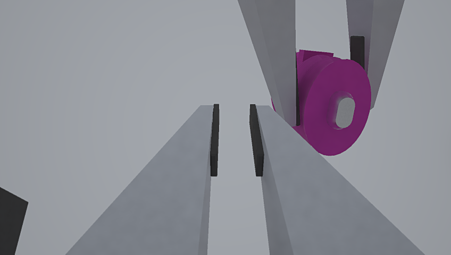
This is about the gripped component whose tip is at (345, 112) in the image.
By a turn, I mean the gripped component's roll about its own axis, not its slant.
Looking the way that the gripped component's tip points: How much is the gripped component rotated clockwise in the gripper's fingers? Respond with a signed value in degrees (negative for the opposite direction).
-13.2

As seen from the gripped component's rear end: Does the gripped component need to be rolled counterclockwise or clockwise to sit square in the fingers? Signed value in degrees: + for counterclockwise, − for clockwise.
-13.2

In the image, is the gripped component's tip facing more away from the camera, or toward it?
toward

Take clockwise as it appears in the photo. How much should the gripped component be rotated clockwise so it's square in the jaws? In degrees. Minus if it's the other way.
-13.2

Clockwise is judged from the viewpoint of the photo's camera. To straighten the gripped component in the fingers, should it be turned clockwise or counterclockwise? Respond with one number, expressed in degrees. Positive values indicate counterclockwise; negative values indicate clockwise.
+13.2
